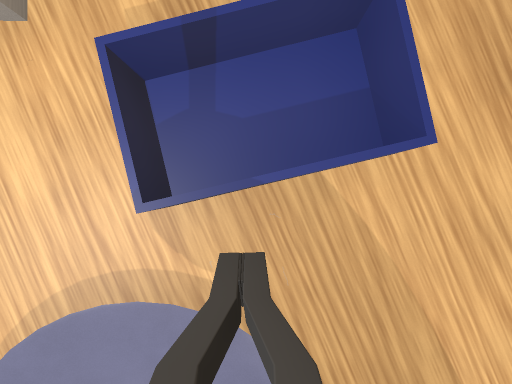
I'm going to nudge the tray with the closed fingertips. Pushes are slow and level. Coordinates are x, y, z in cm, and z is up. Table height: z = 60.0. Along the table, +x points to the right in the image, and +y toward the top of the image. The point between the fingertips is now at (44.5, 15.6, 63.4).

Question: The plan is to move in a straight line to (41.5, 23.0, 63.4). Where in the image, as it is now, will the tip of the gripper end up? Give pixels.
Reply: (182, 118)

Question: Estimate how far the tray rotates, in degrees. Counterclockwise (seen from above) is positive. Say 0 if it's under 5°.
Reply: -31

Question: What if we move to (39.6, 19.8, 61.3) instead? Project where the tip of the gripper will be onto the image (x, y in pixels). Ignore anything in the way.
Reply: (161, 183)

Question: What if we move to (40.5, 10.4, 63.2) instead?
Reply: (164, 369)
